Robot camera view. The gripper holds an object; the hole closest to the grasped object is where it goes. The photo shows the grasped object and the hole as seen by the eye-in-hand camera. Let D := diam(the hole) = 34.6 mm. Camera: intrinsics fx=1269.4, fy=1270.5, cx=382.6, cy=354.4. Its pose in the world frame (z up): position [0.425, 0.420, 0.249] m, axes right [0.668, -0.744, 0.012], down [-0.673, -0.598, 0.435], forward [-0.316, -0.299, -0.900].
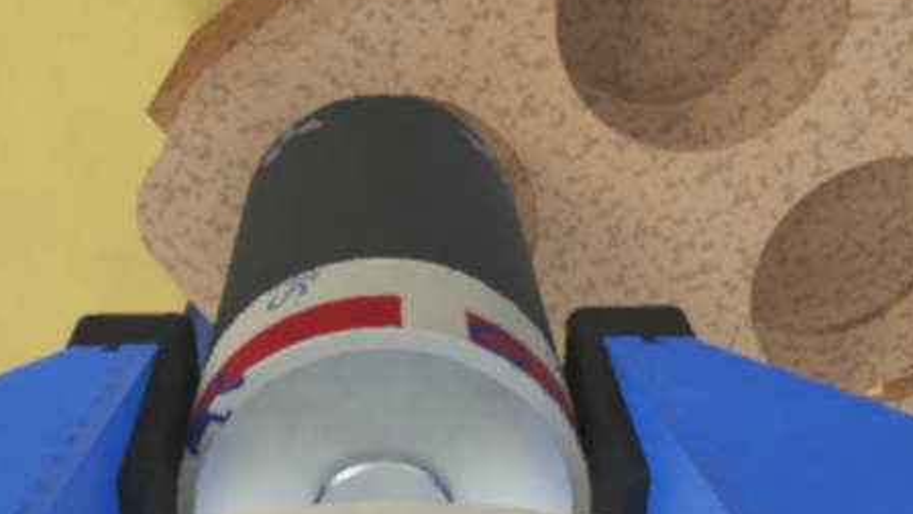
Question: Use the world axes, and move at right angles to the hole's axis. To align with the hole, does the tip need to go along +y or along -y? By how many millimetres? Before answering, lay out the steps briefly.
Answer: Move right ≈ 2.6 mm, along [0.70, -0.71, 0.00]
Move farther from the camera ≈ 2.4 mm, along [-0.71, -0.70, 0.00]
y: 2.6 × -0.71 + 2.4 × -0.7 = -3.5 mm
Answer: 3.5 mm -y
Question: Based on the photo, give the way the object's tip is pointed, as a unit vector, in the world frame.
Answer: [0.03, 0.02, -1.00]
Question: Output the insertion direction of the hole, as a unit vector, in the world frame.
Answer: [0.00, 0.00, -1.00]
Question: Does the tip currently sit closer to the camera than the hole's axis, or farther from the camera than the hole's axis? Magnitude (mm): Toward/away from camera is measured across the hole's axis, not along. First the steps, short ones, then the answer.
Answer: Tip at (379, 226), hole at (400, 231)
Gap along the axis ≈ 4.4 mm
Pushed straight in, it lands at (379, 214)
Its miss has a component of 18.4 px closer to the camera
Scale that way ≈ 7.57 px/mm
Offset = 18.4 / 7.57 = 2.4 mm
Answer: 2.4 mm closer
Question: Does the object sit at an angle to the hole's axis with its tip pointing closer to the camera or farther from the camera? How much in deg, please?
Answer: 2° closer
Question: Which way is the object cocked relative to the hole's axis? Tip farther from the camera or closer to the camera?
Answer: closer
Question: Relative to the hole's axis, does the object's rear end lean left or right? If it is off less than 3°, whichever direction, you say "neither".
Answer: neither
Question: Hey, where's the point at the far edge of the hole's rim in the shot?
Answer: (406, 355)
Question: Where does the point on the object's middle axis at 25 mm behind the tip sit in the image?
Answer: (380, 316)
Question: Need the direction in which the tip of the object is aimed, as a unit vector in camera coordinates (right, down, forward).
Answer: [-0.01, -0.47, 0.89]
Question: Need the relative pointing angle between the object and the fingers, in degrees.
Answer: 0
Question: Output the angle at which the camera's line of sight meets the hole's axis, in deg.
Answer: 20
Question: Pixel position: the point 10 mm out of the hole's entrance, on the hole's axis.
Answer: (402, 260)
